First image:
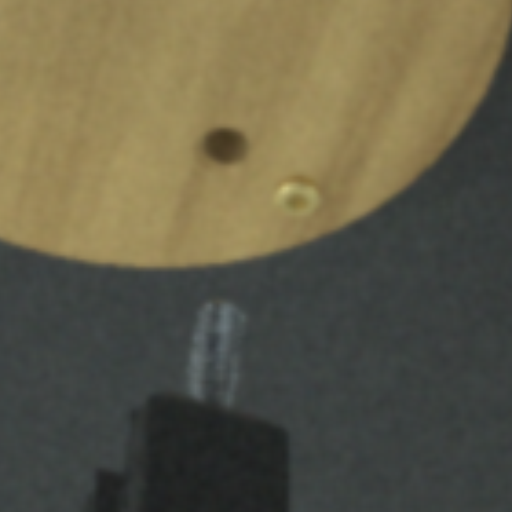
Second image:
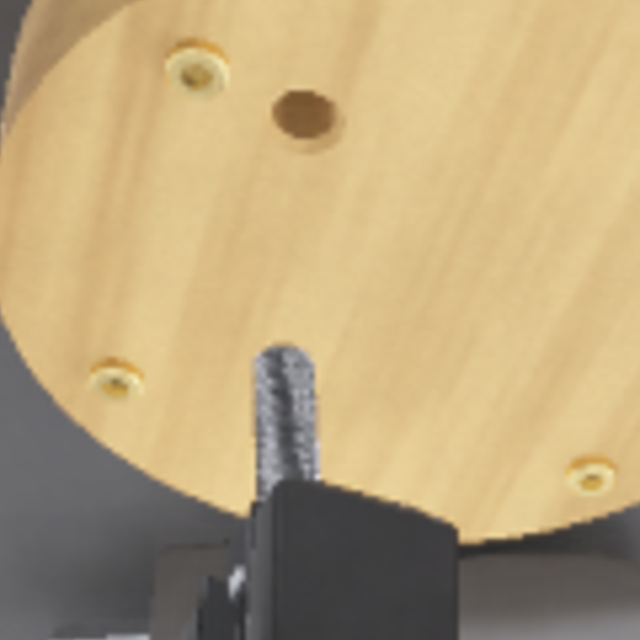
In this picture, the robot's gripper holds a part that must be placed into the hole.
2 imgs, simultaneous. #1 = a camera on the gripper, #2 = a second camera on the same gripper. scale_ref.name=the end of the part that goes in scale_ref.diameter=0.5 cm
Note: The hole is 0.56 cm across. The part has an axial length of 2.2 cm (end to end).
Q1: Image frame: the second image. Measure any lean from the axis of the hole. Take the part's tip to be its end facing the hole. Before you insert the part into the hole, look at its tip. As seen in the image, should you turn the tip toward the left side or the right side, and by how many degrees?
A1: The right side, 5 degrees
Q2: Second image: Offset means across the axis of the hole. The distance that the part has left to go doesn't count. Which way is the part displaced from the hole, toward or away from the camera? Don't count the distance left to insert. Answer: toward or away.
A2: away
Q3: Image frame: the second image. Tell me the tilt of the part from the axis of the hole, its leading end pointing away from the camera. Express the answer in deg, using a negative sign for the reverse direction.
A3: 1
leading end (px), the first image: (221, 316)
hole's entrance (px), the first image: (225, 151)
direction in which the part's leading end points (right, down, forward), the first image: [0.09, -0.83, 0.55]
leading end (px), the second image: (283, 363)
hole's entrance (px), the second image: (303, 122)
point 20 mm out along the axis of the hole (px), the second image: (292, 292)
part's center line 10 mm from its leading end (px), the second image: (287, 461)
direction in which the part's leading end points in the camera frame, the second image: [-0.08, -0.83, 0.55]
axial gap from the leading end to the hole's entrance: 26 mm
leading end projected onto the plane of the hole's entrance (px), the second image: (297, 133)
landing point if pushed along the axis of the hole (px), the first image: (230, 143)
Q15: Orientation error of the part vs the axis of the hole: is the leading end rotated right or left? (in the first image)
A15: right
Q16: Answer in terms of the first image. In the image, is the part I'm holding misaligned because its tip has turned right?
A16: Yes
